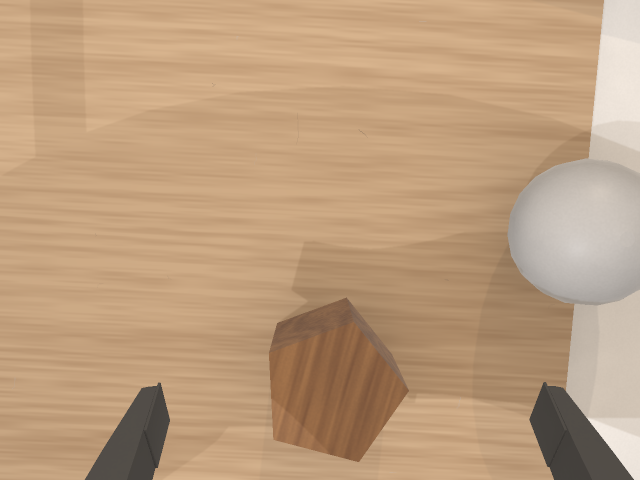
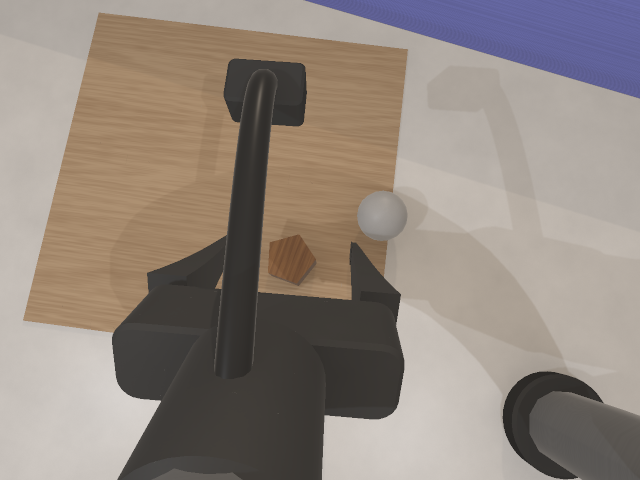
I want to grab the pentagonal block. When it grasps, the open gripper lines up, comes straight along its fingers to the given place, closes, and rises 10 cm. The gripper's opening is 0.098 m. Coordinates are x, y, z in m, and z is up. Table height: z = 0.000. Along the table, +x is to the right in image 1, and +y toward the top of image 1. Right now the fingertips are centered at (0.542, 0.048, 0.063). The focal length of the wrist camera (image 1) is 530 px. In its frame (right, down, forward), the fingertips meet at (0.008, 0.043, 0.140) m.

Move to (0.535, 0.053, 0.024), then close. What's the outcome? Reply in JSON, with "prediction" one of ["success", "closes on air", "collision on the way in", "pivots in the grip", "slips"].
{"prediction": "success"}

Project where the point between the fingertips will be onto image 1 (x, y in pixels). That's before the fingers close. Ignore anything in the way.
(323, 340)

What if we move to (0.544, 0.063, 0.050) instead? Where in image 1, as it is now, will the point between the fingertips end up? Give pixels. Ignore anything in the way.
(355, 335)
